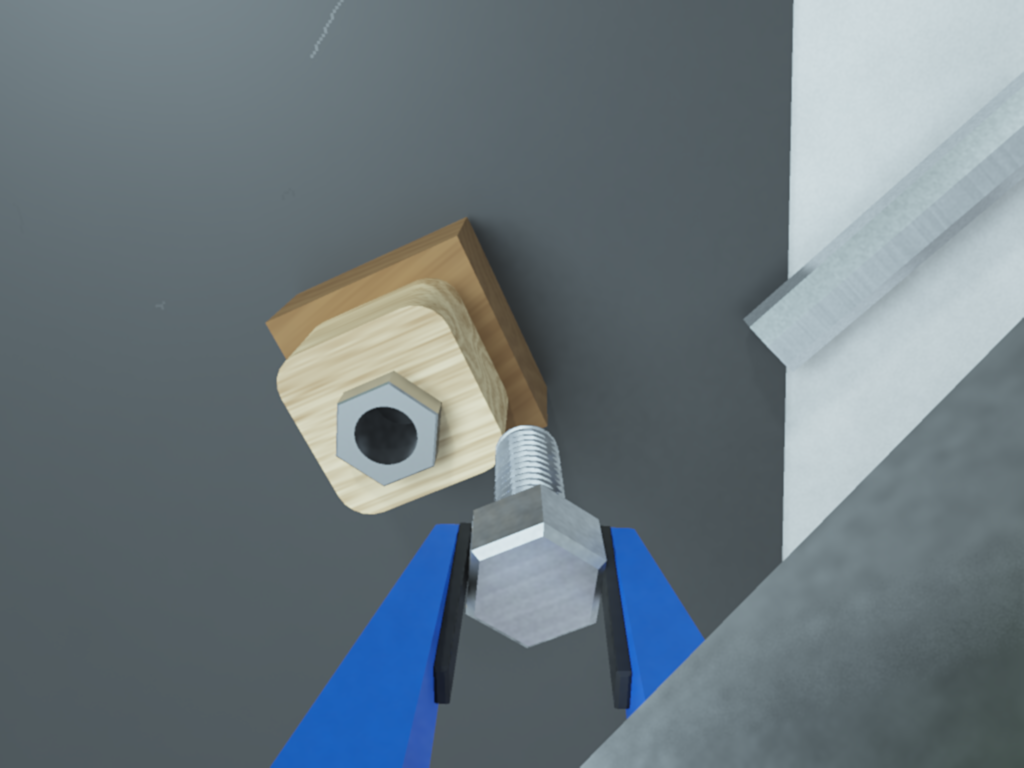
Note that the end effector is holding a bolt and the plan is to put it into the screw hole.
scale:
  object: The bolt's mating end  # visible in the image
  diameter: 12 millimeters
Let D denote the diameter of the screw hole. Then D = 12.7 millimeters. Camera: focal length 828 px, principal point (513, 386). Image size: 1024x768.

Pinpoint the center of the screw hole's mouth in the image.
(385, 436)
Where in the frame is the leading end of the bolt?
(526, 452)
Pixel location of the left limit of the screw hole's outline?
(354, 428)
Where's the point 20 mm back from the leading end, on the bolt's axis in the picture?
(530, 510)
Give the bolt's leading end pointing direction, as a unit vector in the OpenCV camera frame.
[-0.01, -0.40, 0.91]
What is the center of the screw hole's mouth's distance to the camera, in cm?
16.7 cm
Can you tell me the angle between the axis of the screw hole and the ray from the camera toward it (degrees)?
26
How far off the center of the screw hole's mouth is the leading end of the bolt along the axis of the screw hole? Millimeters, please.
11.3 mm
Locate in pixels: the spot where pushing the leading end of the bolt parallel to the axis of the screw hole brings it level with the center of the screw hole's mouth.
(527, 427)
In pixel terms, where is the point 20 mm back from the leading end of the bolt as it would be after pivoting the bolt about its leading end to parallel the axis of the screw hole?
(524, 505)
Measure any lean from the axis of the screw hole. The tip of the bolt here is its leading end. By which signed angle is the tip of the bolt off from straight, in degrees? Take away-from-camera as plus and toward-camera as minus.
-2°
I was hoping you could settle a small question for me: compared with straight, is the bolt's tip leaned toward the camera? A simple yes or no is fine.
Yes
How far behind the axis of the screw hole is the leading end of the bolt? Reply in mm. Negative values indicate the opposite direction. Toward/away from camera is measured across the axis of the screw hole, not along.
-8.8
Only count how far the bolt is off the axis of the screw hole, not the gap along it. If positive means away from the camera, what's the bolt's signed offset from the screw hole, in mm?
-8.8 mm
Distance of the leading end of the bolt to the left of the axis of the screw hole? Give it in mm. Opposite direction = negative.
-26.9
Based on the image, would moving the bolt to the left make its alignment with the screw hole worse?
No
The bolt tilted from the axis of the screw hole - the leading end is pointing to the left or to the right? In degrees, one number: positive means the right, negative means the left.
-3
